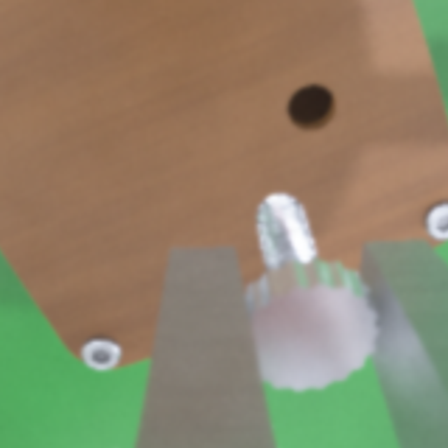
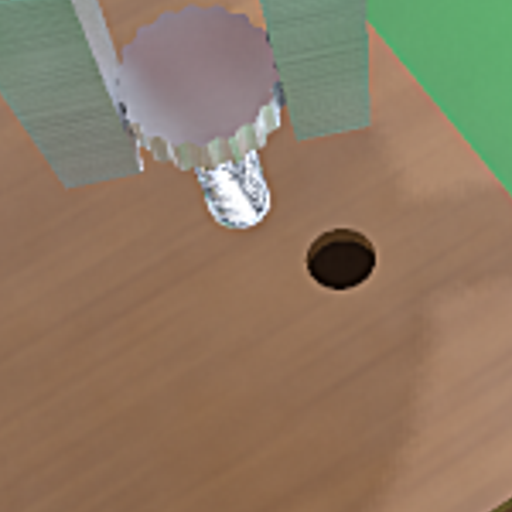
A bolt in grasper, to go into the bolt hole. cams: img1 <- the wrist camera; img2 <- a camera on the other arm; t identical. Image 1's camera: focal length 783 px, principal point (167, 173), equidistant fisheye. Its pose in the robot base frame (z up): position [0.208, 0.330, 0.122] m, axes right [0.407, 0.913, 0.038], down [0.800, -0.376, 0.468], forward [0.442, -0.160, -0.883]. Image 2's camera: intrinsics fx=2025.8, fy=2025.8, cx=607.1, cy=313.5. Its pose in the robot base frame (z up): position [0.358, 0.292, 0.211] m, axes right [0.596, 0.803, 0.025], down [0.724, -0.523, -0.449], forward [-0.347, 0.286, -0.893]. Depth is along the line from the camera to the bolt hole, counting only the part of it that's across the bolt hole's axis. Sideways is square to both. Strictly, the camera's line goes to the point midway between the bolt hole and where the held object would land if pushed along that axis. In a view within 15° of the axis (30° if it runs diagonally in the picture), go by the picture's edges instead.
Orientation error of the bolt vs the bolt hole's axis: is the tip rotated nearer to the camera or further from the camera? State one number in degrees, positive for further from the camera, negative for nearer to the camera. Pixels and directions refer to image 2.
+2
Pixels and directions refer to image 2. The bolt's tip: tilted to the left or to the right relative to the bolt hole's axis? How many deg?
1 deg right
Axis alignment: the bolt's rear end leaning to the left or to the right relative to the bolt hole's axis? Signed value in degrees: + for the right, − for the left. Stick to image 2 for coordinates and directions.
-1
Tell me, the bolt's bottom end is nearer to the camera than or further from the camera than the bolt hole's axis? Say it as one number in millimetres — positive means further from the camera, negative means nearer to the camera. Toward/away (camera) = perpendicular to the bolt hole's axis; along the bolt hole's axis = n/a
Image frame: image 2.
-4
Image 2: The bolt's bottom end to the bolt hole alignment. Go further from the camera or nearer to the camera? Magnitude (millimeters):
4 mm further
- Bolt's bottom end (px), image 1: (279, 213)
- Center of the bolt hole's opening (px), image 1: (312, 107)
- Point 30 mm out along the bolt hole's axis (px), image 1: (363, 210)
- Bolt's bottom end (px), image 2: (239, 202)
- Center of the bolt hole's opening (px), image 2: (340, 259)
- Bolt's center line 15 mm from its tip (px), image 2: (213, 125)
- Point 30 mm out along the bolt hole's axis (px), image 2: (311, 110)
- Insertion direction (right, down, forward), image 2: [-0.03, 0.45, 0.89]
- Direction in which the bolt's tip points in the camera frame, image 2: [-0.01, 0.42, 0.91]
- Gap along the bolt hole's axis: 23 mm
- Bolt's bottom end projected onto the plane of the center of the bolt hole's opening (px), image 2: (269, 308)
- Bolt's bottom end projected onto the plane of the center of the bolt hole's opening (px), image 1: (254, 135)
